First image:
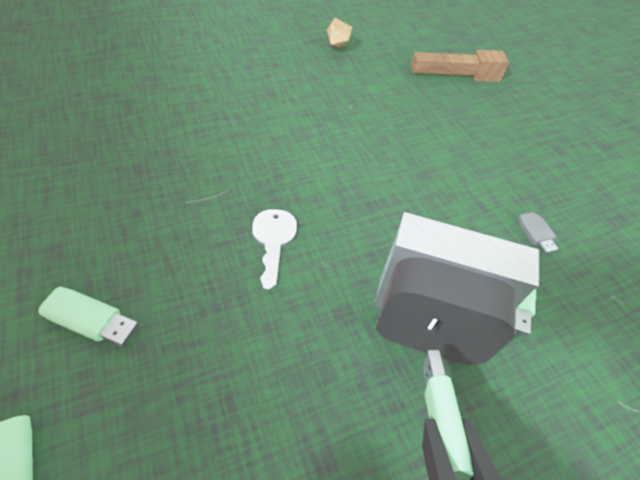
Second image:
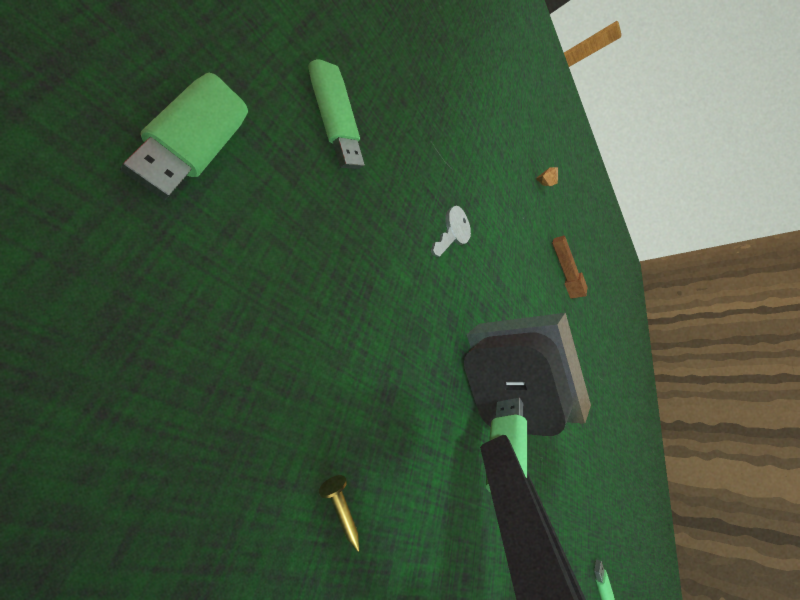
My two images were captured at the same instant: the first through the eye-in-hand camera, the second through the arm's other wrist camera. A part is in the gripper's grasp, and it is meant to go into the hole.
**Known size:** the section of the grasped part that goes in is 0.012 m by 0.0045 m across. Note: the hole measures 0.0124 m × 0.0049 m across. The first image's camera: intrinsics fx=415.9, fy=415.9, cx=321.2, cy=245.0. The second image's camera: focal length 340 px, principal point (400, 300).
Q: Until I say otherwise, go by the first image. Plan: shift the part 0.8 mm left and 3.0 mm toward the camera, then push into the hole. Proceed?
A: No. That move goes the wrong way. Swing the part's back end 18.5° left and 9.4° away from the camera, pivoting on its leading end. Twist it 5.9° clockwise, as seen from its back end. Move the part 0.8 mm left and 3.0 mm away from the camera. Then push it straight in.

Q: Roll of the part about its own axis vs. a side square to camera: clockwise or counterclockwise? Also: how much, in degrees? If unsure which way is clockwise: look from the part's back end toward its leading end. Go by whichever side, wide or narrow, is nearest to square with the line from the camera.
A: Clockwise, 16.8°
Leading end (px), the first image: (431, 358)
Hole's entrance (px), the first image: (434, 326)
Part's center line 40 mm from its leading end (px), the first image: (454, 463)
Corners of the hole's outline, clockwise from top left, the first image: (432, 318), (444, 322), (435, 334), (424, 330)
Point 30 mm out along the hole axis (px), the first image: (423, 393)
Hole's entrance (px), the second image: (514, 386)
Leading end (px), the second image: (509, 402)
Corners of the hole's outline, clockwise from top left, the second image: (502, 382), (524, 381), (527, 390), (505, 390)
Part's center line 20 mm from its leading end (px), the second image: (508, 435)
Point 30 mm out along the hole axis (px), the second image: (493, 417)
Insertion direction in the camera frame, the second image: [0.59, -0.31, 0.75]
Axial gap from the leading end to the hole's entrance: 16.3 mm
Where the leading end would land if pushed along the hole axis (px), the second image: (520, 386)
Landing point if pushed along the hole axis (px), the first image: (436, 323)
